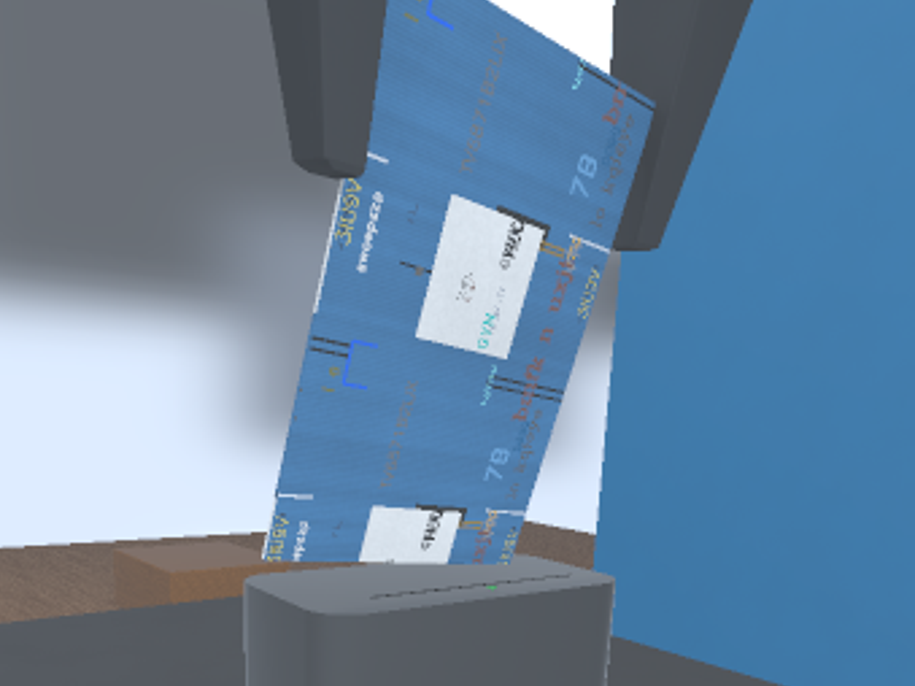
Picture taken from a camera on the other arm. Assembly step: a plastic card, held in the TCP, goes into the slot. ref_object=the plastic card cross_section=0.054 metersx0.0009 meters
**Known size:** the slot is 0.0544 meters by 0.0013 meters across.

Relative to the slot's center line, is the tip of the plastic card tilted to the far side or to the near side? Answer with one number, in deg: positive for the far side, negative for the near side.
8
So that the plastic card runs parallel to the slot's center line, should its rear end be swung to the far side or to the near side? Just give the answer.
far side
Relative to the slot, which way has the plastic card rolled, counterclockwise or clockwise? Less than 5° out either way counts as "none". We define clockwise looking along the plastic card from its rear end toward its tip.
none
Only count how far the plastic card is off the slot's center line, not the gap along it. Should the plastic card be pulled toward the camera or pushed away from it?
pushed
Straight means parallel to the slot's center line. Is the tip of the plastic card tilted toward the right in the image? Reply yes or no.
no
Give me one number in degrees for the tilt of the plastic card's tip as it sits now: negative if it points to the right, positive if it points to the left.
+13°
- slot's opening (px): (480, 585)
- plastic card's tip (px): (399, 562)
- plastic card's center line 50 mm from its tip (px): (475, 282)
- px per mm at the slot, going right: 4.8
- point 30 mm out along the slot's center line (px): (489, 439)
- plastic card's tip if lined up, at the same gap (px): (482, 548)
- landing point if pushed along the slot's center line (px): (398, 603)
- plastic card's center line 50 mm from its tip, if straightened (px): (409, 271)
